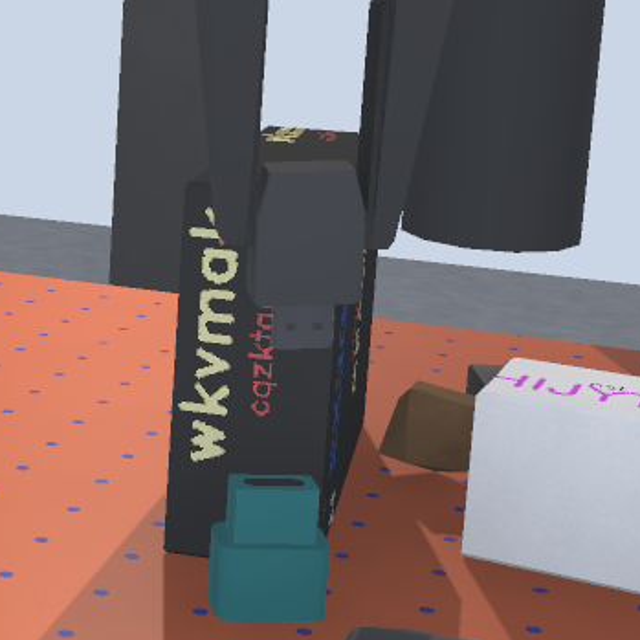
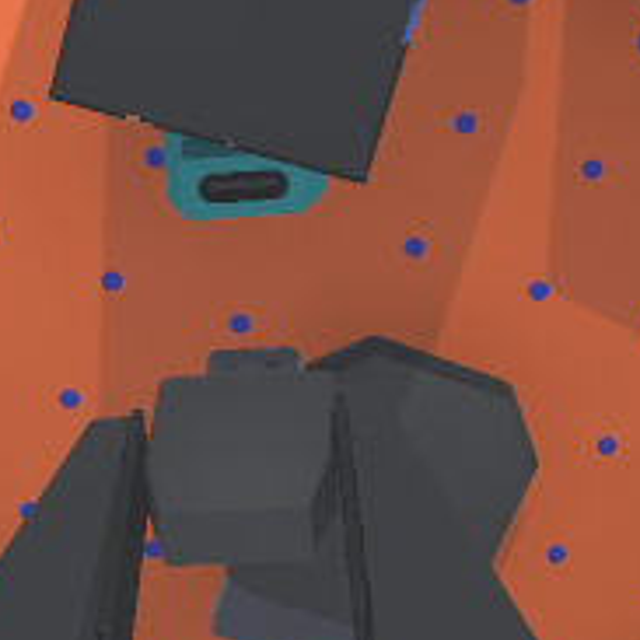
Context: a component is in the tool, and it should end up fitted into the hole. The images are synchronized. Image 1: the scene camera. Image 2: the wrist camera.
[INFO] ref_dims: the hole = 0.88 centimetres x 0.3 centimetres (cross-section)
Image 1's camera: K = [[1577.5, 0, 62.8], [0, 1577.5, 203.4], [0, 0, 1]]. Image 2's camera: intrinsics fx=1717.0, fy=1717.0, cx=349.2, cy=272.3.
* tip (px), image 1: (301, 345)
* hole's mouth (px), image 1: (274, 482)
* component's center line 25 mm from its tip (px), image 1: (308, 168)
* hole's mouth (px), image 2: (243, 186)
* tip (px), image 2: (254, 359)
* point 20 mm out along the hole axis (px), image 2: (242, 254)
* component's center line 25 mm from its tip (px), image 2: (236, 535)
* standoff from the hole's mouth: 22 mm
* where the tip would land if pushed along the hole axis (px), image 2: (254, 271)
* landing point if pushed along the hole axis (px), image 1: (289, 504)
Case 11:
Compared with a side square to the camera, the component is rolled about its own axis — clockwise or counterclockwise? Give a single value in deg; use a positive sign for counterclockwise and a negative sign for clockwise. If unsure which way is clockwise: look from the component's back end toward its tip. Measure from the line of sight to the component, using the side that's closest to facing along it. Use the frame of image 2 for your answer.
10
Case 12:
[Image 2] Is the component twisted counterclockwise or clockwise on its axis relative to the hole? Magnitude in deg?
0°
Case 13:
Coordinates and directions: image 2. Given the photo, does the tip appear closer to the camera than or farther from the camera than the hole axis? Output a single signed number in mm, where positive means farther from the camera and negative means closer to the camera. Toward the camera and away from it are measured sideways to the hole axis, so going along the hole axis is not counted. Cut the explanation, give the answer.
9
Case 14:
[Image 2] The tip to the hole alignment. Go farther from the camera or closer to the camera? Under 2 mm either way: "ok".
closer
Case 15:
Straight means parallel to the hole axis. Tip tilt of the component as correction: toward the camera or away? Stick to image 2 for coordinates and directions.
As correction, the tip should be tilted 9° away from the camera.
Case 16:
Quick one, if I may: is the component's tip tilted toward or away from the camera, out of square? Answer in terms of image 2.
Toward
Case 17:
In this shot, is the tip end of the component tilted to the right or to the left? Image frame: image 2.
It's tilted to the right.
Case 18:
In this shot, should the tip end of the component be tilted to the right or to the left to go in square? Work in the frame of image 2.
It should be tilted to the left.
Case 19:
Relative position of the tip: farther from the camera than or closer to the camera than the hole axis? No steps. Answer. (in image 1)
closer
